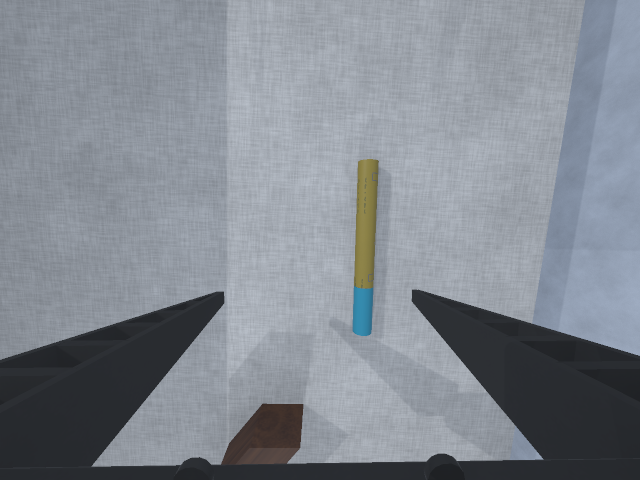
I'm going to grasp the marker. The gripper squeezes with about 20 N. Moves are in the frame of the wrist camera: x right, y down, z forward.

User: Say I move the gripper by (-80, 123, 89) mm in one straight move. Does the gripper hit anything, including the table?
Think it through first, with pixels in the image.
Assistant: Path of the gripper's tip: (318, 296) to (237, 398)
Height above the table: 63 mm to -13 mm
After 143 mm, a finger hits the table at (183, 391).
Answer: Yes
